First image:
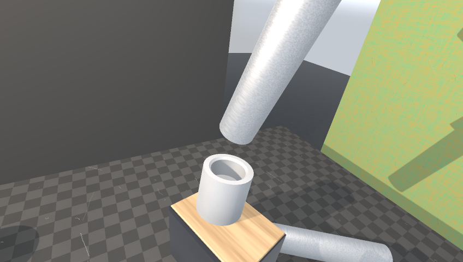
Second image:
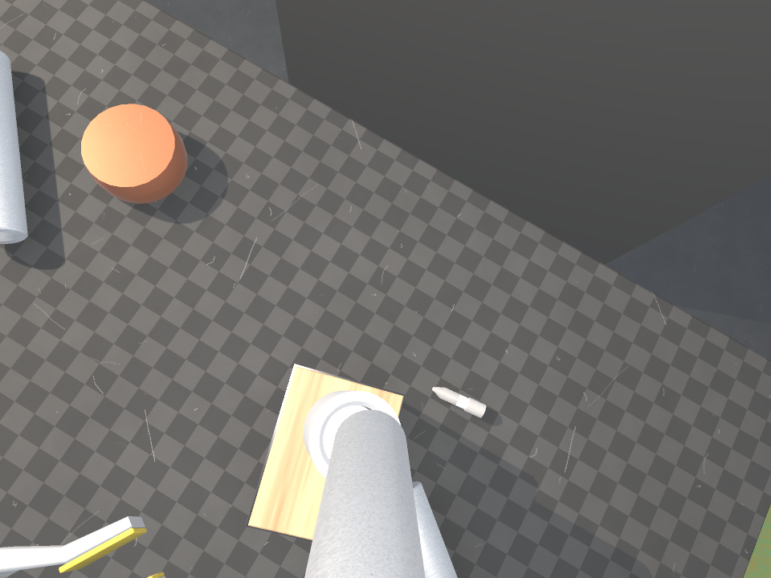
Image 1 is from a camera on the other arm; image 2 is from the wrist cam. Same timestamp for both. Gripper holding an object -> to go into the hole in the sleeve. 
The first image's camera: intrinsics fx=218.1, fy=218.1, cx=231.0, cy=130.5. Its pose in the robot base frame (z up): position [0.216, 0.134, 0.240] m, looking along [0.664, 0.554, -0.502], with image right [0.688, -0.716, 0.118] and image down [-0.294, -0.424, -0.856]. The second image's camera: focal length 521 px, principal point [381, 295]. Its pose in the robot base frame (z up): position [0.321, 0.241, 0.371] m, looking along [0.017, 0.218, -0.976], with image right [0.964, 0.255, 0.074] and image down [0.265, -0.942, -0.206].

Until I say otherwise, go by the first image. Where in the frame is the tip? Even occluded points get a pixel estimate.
[236, 130]
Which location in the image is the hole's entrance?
[228, 167]
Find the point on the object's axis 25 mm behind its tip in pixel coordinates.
[249, 107]
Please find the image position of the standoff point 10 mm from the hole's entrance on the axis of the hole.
[231, 158]
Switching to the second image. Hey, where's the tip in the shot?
[370, 444]
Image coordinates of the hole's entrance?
[356, 439]
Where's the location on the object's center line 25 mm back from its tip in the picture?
[369, 472]
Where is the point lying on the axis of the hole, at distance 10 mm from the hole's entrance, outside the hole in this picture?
[360, 441]
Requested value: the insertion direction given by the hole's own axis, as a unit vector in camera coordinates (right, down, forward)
[-0.20, 0.17, 0.96]
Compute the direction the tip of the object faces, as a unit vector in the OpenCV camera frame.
[-0.01, -0.11, 0.99]
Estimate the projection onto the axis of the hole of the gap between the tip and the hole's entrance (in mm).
36.3
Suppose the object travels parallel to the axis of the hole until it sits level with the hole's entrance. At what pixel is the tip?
[356, 436]
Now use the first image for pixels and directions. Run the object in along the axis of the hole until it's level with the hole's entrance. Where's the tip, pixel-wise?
[227, 167]
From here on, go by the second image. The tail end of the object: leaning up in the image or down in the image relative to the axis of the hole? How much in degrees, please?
16 degrees down
